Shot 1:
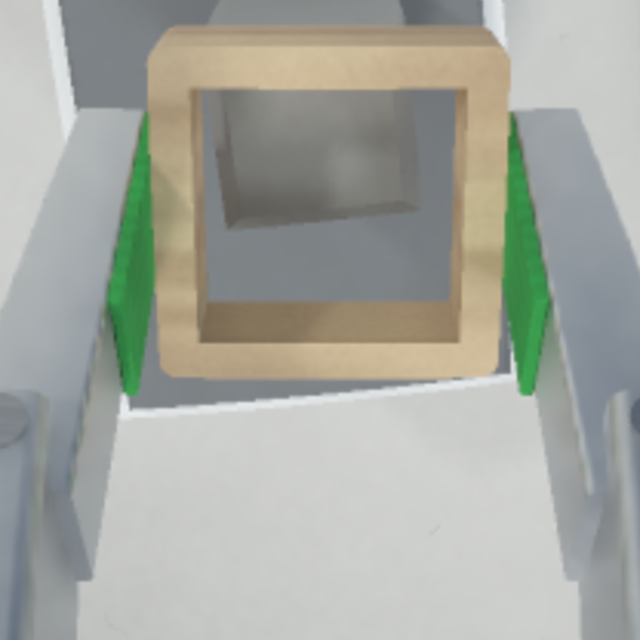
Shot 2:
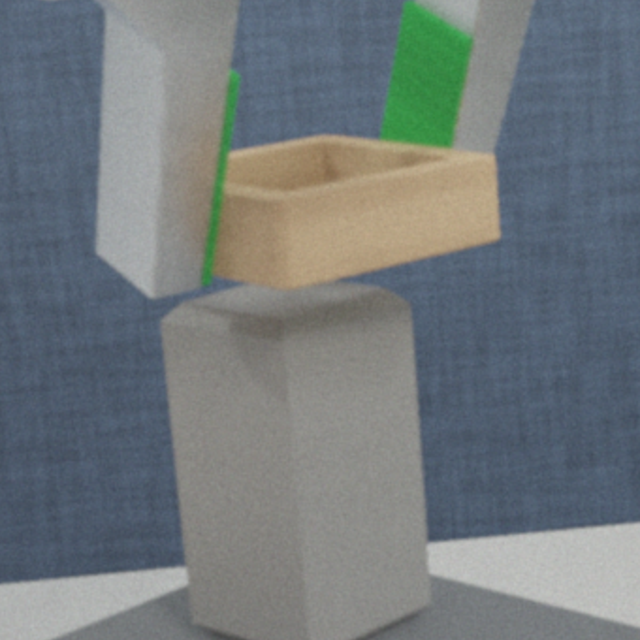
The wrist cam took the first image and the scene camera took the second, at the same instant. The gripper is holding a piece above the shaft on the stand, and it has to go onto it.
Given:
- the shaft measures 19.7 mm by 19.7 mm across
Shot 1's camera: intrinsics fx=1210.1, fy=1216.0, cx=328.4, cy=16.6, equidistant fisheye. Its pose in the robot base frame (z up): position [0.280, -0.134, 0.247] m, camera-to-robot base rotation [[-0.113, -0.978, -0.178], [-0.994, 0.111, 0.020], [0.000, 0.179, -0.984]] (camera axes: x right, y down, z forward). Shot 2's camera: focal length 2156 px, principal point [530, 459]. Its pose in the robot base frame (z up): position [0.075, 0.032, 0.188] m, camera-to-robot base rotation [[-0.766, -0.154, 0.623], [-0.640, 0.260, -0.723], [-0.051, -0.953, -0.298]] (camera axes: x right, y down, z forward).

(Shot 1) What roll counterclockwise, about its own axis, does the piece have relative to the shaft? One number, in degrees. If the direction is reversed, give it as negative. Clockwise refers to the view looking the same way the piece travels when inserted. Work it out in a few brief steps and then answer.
Across its leading end, its midline runs from [166, 186] to [491, 186]
Matched to the shaft, that would run from [168, 203] to [490, 168]
So it's rolled about 6° clockwise
Final answer: -6
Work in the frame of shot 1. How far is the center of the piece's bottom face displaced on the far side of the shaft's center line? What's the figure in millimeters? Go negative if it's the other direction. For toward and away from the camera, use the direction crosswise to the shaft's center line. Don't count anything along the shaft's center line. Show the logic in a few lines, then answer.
Shot 1: leading end at [328, 187], shaft at [312, 131]
Shot 2: leading end at [312, 248], shaft at [284, 295]
Let g be the gap along the axis, d the offset away from shot 1's camera, and s the offset to the right in shot 1
s ≈ 1.6 mm
In shot 1 it looks 5.0 mm out along the axis: 0.27 g + 0.96 d - 0.02 s = 5.0
In shot 2 it looks 4.9 mm out along the axis: 0.98 g - 0.18 d + 0.13 s = 4.9
Solving: g = 5.5 mm, d = 3.7 mm
Final answer: 3.7
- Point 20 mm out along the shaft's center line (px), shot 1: [309, 199]
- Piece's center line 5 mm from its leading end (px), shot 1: [328, 204]
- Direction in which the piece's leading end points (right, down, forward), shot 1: [0.00, -0.18, 0.98]
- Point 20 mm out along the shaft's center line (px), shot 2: [268, 115]
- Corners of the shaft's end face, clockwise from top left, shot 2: [183, 302], [286, 273], [385, 288], [282, 318]
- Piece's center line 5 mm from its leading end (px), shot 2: [308, 203]
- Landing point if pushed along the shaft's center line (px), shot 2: [316, 296]
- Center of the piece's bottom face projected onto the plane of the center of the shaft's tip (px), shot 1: [328, 169]
